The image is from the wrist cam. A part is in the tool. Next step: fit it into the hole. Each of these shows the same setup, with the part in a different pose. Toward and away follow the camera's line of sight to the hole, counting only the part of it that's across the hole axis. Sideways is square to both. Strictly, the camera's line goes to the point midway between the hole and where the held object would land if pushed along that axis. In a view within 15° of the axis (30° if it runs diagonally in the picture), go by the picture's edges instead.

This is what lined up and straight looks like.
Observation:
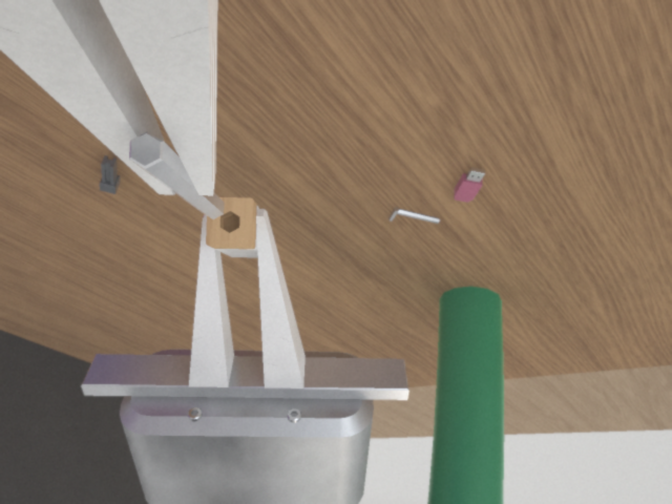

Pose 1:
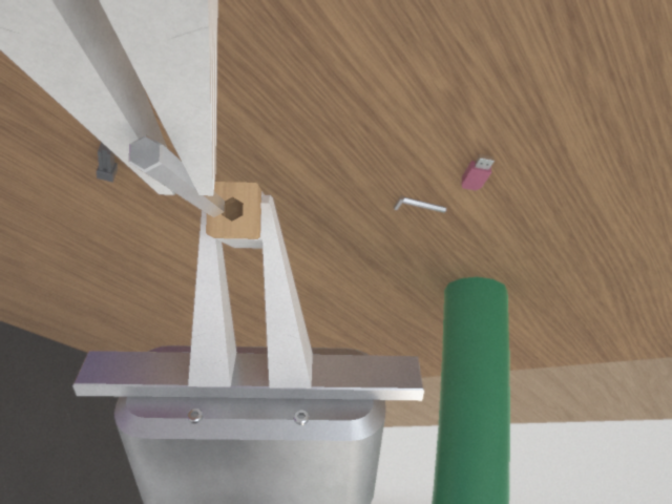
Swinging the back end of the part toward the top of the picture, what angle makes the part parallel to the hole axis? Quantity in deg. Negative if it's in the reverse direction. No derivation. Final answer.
0
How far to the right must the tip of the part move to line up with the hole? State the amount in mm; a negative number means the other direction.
3

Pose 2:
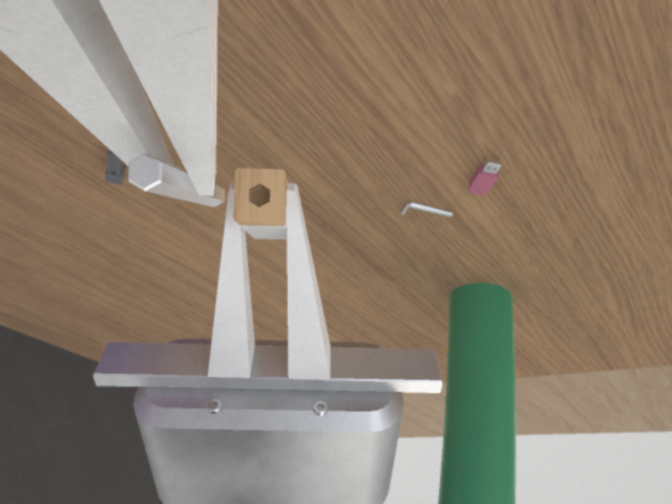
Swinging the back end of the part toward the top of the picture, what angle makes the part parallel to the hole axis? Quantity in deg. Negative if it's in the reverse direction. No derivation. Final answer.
7
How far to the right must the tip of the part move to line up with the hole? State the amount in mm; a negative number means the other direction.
9

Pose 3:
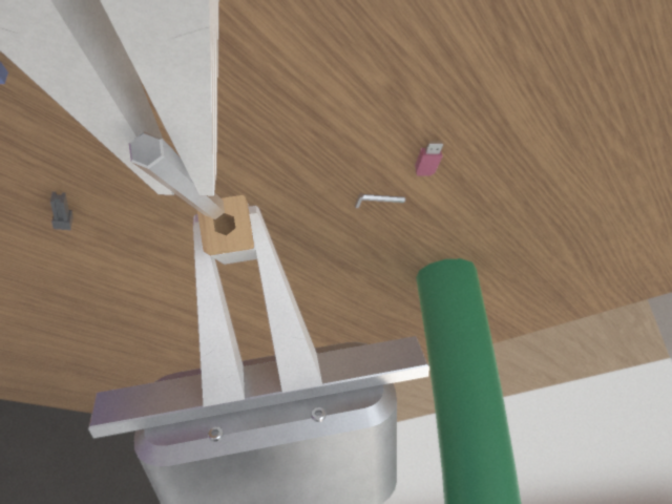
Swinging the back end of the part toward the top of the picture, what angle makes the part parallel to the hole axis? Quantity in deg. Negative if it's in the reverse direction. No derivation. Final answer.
0
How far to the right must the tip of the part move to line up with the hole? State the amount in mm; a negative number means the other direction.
1

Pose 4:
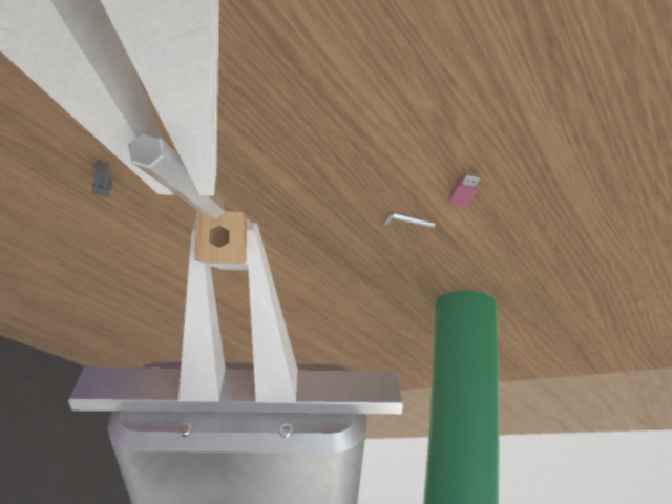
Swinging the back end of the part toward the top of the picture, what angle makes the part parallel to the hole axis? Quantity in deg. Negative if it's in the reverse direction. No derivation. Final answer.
0
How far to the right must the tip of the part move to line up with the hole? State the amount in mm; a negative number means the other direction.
-2

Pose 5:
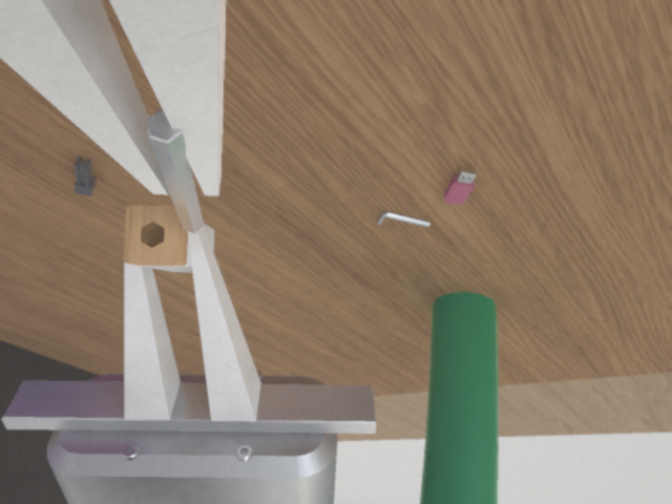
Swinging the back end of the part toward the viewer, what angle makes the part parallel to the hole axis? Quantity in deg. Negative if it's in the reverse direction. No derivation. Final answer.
-4
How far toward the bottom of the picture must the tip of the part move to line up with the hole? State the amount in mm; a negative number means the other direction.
6

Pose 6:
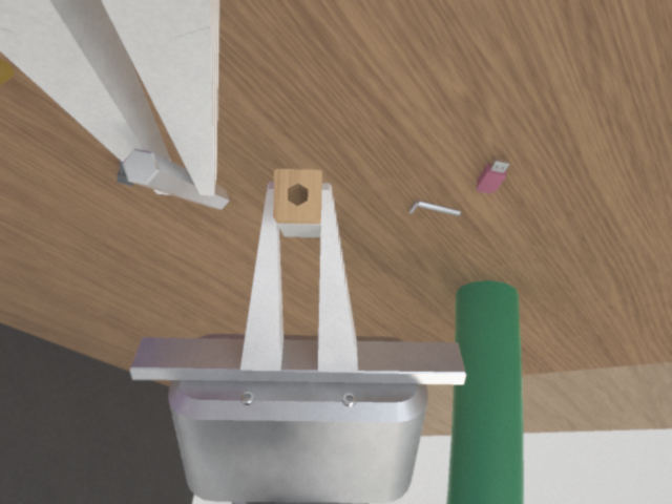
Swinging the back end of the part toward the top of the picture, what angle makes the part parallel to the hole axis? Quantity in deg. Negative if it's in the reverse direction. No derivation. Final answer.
5
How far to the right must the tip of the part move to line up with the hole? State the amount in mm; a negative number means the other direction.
18

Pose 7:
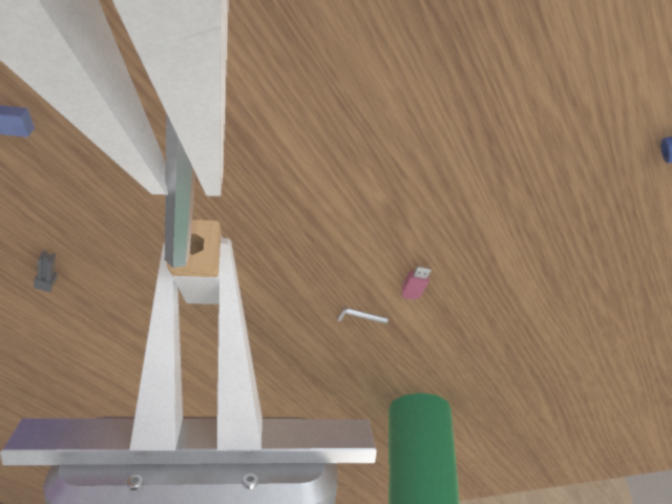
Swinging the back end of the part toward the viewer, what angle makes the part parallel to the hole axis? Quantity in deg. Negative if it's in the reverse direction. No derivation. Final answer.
12
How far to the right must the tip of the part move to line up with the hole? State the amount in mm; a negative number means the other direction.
5
